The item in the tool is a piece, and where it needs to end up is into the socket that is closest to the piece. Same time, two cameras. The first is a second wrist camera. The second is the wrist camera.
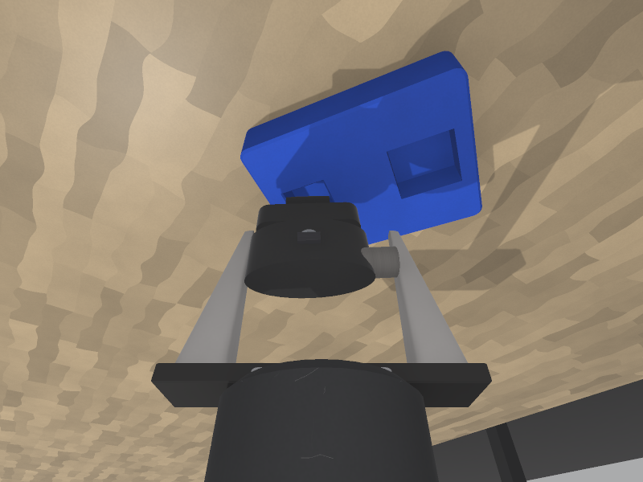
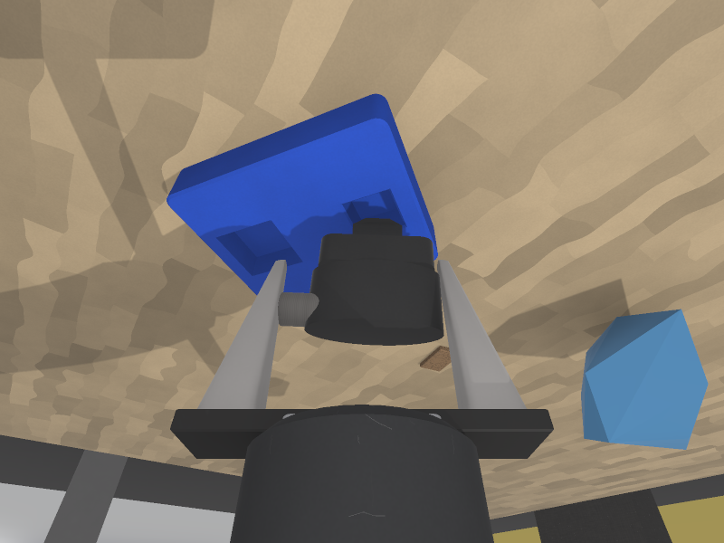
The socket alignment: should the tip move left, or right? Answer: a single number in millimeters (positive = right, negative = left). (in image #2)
-1.3
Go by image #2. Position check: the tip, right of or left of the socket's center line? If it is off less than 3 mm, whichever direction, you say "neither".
neither
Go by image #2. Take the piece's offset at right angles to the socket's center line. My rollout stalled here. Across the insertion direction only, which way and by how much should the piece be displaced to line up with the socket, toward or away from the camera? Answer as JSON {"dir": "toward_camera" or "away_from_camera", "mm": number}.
{"dir": "toward_camera", "mm": 2.4}
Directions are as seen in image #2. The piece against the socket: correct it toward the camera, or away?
toward the camera
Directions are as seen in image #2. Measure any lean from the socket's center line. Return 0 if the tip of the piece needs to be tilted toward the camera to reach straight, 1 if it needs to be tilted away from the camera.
1
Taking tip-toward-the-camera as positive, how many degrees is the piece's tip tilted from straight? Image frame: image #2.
6 degrees
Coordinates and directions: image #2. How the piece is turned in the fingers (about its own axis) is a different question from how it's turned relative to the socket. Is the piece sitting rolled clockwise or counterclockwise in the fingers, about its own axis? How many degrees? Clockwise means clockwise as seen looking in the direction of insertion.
0°
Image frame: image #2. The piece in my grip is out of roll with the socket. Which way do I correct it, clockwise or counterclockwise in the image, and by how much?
Counterclockwise, by 22°.
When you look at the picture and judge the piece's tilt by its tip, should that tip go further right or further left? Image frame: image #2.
The tip should go further left.
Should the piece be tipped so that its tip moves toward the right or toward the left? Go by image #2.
Its tip should move toward the left.
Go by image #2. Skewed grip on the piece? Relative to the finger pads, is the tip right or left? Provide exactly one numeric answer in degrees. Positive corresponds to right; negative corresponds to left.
3
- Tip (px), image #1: (307, 204)
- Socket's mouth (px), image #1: (311, 203)
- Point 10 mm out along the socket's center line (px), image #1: (310, 217)
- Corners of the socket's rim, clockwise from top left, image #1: (282, 194), (322, 181), (337, 212), (300, 223)
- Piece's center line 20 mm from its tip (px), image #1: (308, 230)
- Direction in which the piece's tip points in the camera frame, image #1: [-0.05, -0.64, 0.76]
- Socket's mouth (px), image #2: (374, 216)
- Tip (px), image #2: (377, 226)
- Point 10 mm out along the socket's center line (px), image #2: (374, 232)
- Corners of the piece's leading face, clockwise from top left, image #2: (365, 217), (389, 218), (388, 234), (365, 233)
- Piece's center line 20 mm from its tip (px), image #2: (376, 264)
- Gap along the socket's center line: 3.7 mm
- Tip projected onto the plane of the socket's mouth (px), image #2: (377, 220)
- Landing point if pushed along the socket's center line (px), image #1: (308, 199)
